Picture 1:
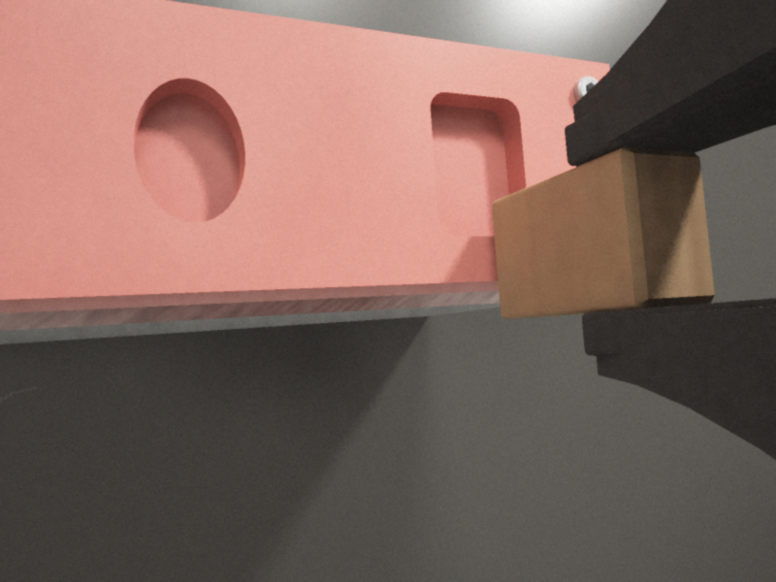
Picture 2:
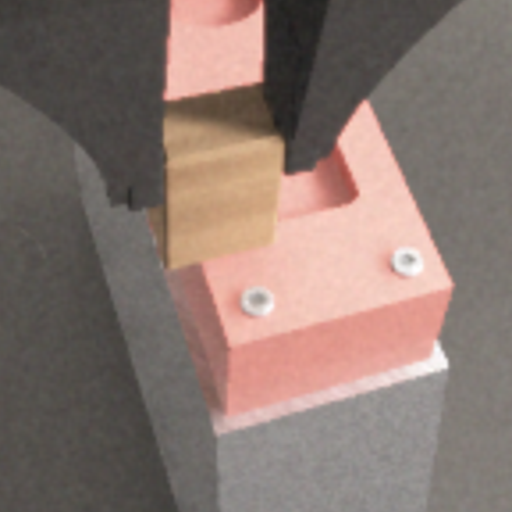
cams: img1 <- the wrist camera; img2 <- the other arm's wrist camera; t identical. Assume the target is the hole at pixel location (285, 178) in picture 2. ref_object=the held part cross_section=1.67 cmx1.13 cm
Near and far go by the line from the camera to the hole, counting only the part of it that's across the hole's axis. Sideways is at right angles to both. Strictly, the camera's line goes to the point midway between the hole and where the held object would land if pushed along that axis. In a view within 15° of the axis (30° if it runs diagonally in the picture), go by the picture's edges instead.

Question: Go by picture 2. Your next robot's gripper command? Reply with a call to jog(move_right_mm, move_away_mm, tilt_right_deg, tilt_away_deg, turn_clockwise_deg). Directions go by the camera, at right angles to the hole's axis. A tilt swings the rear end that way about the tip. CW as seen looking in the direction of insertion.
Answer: jog(10.8, 10.5, 0, 0, 0)
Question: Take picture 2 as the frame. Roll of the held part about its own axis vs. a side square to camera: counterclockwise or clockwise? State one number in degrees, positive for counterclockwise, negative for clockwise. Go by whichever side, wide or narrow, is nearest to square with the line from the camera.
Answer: 17.5
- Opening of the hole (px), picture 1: (481, 165)
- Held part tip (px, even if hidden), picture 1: (525, 259)
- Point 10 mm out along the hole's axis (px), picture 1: (522, 142)
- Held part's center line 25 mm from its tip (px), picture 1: (667, 227)
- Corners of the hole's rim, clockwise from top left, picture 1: (428, 90), (518, 99), (530, 235), (440, 236)
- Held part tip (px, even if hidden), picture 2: (211, 229)
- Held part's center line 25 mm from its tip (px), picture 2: (213, 124)
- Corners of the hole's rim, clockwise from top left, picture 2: (208, 155), (331, 127), (363, 201), (236, 232)
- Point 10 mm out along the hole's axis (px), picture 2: (289, 138)
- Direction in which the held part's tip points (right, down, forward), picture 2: [-0.13, 0.61, 0.78]
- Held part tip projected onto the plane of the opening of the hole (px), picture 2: (211, 230)
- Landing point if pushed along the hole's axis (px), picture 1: (525, 259)
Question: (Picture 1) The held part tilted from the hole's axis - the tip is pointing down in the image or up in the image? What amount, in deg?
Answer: 0.0 degrees
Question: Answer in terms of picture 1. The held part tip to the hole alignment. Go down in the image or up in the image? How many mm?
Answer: Up, 15.0 mm
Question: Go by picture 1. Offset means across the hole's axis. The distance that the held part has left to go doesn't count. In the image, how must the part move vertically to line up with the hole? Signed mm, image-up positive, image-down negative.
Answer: +15.0 mm
